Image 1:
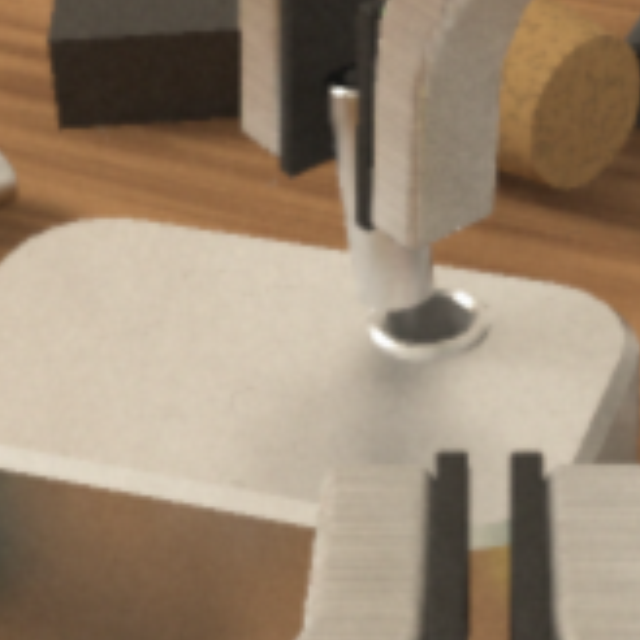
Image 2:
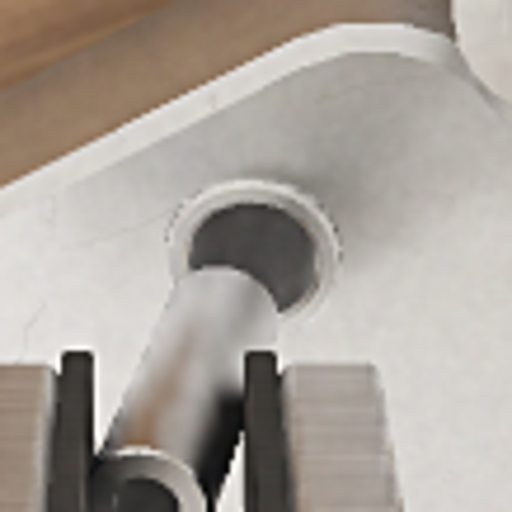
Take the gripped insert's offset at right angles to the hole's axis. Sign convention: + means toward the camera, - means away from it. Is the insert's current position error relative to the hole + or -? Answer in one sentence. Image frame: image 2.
The error is -.
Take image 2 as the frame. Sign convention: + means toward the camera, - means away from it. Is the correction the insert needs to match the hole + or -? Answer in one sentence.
The correction is +.
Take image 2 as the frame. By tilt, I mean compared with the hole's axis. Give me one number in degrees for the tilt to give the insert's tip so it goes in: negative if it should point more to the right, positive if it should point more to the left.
+7°
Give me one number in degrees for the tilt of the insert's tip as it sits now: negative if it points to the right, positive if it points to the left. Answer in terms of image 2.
-7°
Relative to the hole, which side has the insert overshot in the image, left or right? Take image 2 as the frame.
Left
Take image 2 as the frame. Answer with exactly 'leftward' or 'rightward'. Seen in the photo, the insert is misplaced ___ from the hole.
leftward
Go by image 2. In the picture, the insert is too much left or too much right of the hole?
Too much left
